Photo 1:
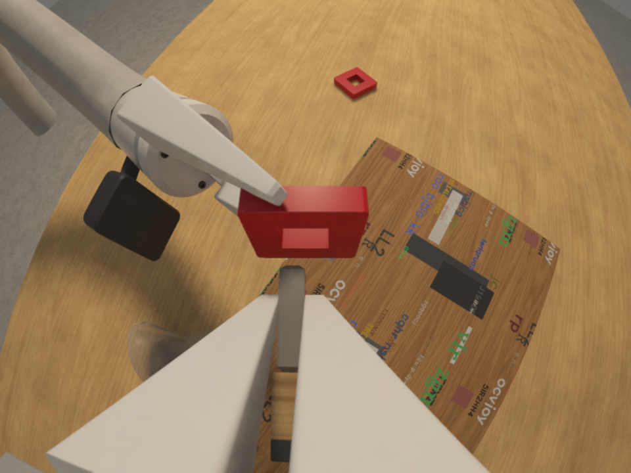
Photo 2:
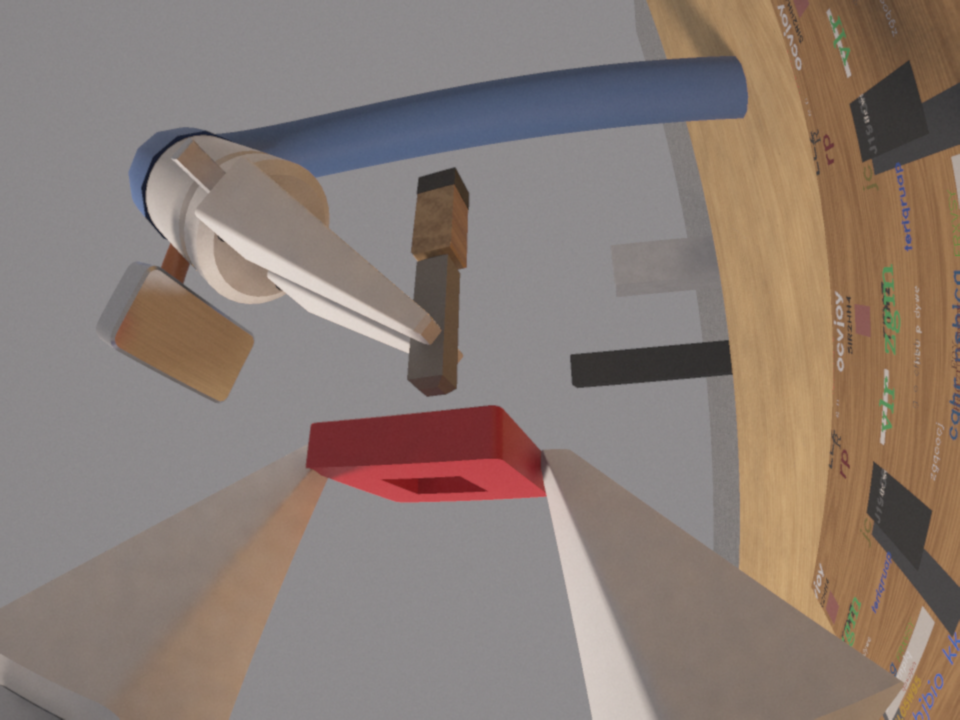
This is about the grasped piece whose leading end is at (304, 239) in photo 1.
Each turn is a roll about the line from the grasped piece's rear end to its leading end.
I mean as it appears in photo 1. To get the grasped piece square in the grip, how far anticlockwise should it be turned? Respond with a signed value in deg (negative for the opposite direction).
20.4

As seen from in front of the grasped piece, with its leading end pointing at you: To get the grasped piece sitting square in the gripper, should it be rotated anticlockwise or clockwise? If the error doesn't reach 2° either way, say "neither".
Anticlockwise

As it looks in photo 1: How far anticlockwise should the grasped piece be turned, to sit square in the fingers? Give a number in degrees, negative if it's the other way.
20.4
